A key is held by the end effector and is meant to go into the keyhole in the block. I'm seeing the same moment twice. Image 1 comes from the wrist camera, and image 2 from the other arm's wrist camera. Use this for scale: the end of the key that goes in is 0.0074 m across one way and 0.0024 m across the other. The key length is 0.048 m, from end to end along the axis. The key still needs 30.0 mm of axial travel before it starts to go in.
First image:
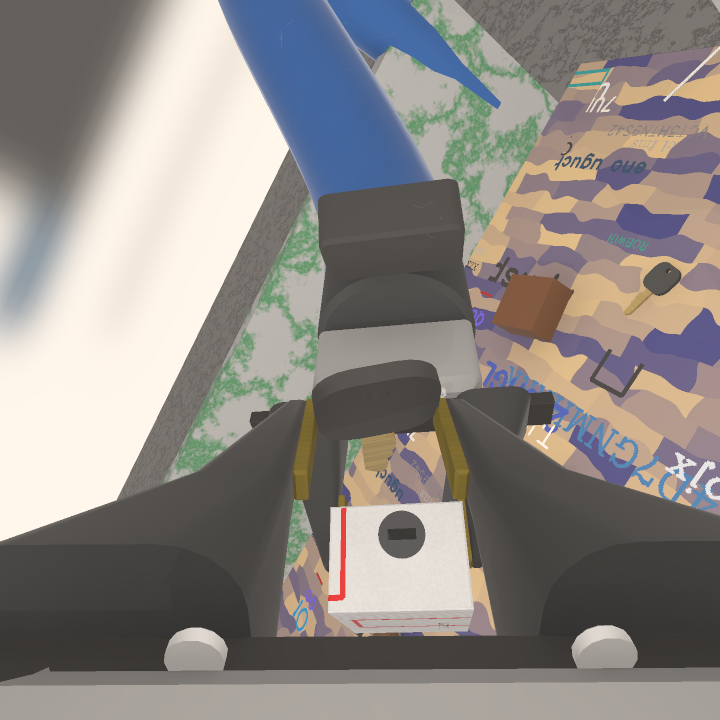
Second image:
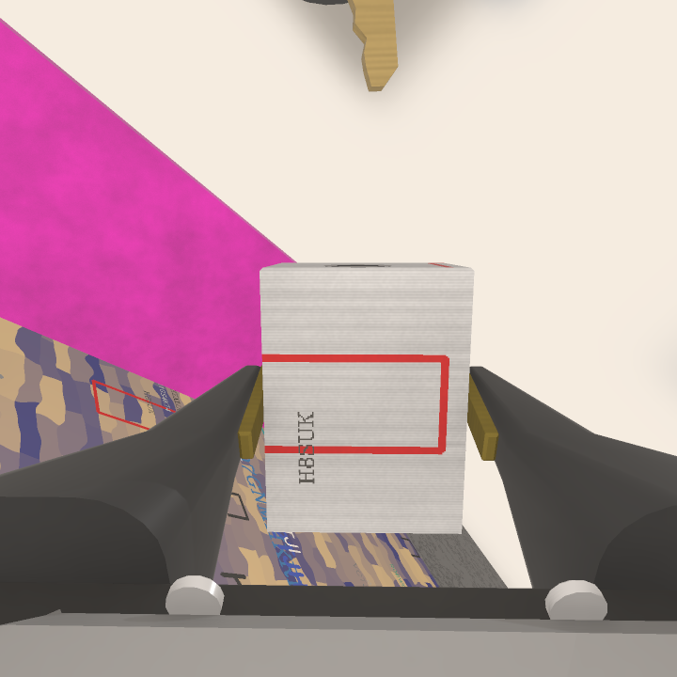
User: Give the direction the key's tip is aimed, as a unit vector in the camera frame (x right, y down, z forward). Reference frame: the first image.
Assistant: [0.05, 0.50, 0.86]
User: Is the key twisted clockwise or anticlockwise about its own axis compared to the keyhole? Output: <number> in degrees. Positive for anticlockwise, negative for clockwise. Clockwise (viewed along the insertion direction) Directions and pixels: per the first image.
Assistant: 9.8
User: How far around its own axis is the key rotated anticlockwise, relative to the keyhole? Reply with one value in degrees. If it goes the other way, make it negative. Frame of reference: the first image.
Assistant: 9.8
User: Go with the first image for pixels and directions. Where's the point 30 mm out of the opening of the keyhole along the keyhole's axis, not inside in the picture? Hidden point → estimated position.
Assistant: (392, 500)
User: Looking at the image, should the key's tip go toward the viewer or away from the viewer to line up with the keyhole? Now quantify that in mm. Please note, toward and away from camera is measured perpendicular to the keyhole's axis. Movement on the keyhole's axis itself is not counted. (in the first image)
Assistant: toward, 9 mm
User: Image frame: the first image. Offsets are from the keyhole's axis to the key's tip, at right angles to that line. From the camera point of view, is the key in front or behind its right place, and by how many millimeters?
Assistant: Behind, 9 mm
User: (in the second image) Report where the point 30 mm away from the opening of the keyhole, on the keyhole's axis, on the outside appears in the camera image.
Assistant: (358, 103)
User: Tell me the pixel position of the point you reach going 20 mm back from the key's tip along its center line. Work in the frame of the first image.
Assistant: (378, 435)
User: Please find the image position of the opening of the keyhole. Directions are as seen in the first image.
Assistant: (401, 534)
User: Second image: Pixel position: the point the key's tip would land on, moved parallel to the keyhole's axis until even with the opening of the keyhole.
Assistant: (374, 267)
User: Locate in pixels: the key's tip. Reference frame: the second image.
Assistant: (376, 88)
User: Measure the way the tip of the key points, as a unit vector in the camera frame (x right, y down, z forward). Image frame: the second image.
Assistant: [0.09, 0.99, 0.13]
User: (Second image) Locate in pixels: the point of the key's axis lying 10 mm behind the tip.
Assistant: (371, 25)
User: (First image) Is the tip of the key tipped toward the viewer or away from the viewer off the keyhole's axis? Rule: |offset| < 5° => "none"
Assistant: none
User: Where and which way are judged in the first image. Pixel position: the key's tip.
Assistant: (379, 466)
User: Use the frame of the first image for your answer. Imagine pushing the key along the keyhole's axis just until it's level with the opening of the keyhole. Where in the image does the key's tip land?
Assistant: (390, 504)
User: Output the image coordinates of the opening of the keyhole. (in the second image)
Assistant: (357, 265)
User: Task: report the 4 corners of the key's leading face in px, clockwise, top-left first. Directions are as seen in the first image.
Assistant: (374, 462), (383, 461), (385, 470), (376, 471)
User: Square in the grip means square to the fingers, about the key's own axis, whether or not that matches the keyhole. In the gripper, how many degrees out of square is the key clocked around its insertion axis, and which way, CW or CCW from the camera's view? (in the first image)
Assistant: 10.0° CCW
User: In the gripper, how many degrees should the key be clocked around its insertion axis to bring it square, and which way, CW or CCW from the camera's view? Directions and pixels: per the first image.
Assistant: 10.0° CW
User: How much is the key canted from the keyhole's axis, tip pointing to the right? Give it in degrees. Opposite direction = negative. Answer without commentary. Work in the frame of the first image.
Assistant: -4.4
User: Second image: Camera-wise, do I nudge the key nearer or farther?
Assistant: farther
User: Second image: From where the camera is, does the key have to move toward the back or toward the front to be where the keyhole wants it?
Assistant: back
